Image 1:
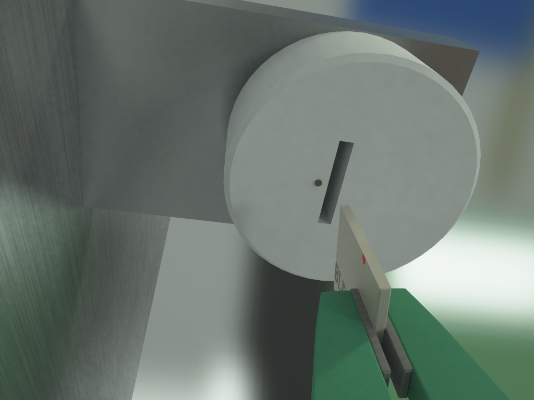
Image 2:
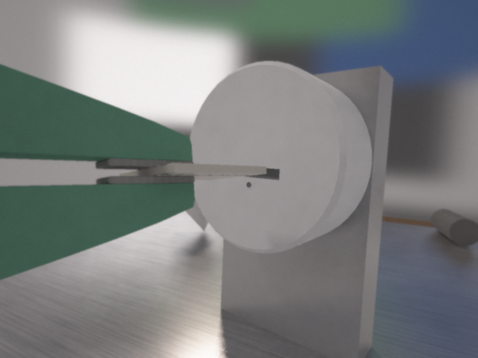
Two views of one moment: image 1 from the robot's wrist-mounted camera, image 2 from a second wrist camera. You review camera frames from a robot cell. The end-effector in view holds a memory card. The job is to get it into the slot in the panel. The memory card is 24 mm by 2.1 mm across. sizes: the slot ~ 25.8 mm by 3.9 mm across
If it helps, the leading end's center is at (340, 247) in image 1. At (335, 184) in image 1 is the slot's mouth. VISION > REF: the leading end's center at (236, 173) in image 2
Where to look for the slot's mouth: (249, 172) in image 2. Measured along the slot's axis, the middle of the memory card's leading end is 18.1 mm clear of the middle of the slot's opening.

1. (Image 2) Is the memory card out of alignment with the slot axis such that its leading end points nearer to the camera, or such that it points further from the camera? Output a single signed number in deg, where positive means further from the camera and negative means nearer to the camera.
-4

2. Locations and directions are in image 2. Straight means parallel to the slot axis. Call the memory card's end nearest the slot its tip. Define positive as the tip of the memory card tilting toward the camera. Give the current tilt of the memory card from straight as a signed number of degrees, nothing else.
4

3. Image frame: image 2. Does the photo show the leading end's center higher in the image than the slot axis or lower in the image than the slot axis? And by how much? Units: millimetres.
lower, 0.4 mm

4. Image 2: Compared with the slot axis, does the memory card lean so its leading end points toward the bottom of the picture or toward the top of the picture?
down

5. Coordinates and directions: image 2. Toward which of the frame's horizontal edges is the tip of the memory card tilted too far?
Toward the bottom edge

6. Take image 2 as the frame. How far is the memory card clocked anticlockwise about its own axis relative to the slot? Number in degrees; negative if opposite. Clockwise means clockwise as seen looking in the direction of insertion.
9

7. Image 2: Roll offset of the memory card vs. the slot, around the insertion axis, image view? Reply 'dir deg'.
ccw 9

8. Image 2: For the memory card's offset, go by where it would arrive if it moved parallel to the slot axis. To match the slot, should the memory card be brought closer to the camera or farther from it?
Farther

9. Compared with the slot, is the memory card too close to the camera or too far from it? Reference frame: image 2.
Too close
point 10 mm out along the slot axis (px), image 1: (341, 203)
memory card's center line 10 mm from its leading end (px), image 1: (350, 271)
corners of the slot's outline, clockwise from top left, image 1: (339, 140), (354, 142), (330, 224), (317, 222)
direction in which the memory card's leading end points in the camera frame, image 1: [-0.07, -0.45, 0.89]
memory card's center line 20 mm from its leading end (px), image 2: (184, 173)
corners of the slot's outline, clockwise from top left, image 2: (223, 165), (279, 169), (279, 180), (223, 174)
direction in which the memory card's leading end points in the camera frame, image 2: [0.67, -0.01, 0.74]
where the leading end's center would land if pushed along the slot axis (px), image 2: (267, 172)
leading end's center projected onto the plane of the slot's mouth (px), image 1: (329, 209)

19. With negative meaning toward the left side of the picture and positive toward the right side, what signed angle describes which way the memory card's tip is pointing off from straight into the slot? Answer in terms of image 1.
-3°

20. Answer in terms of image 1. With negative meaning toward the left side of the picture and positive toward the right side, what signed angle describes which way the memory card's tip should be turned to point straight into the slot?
+3°
